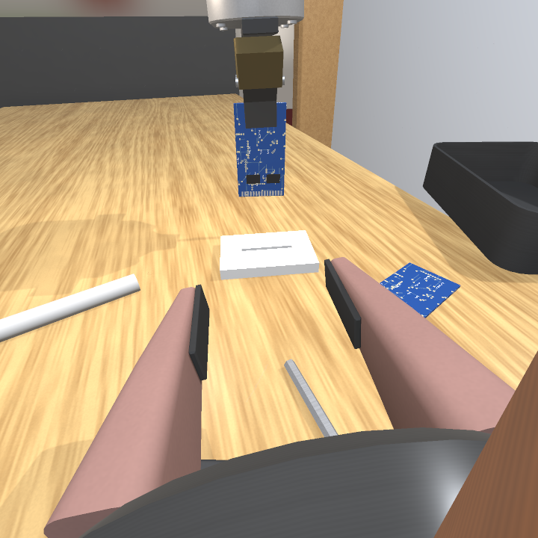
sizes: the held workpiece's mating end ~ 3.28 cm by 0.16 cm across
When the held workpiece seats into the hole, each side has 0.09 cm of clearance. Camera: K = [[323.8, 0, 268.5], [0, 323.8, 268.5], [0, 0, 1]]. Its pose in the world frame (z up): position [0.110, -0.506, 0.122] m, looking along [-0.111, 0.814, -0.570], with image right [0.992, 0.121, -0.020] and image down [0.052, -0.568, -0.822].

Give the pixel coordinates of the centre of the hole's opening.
[266, 247]
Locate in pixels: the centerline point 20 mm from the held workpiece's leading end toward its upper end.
[260, 168]
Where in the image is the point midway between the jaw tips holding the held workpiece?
[260, 124]
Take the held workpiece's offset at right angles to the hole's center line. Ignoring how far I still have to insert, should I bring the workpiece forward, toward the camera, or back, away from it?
I should bring it forward.
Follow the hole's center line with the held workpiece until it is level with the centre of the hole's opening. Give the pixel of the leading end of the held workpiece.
[262, 225]
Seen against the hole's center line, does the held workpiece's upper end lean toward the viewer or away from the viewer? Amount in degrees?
1° toward
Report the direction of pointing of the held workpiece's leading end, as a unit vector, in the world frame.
[-0.02, 0.01, -1.00]
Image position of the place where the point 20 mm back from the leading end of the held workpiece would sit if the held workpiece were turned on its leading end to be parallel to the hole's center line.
[260, 168]
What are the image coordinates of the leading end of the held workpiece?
[261, 195]
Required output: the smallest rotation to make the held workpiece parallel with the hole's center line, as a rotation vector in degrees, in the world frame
[0, -1, 0]
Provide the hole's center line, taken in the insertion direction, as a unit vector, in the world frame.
[0.00, 0.00, -1.00]
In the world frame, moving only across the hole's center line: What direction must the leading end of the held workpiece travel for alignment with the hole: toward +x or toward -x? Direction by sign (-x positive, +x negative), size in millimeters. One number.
-7.6
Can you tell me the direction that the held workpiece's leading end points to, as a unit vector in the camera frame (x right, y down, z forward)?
[0.00, 0.82, 0.58]
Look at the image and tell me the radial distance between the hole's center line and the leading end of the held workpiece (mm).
32.8
